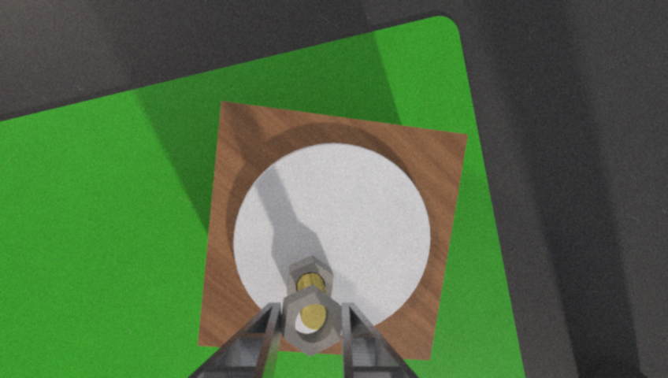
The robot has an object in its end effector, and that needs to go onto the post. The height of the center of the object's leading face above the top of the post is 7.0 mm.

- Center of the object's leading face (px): [308, 315]
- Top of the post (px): [316, 315]
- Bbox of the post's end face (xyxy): [300, 300, 331, 330]
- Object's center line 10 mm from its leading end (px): [314, 323]
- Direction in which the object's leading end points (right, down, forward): [-0.26, 0.00, 0.97]
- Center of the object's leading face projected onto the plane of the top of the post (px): [306, 307]
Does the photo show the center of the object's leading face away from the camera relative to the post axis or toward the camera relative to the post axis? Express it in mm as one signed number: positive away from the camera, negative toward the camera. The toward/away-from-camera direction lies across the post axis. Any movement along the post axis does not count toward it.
-4
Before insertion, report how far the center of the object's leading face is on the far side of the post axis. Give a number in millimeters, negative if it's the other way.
-4
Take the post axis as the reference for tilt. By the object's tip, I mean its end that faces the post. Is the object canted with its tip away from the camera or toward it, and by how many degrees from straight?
Tip away from the camera, 7°
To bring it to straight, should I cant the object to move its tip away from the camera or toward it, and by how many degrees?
Tip toward the camera, 7°
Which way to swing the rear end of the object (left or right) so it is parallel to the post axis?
Left
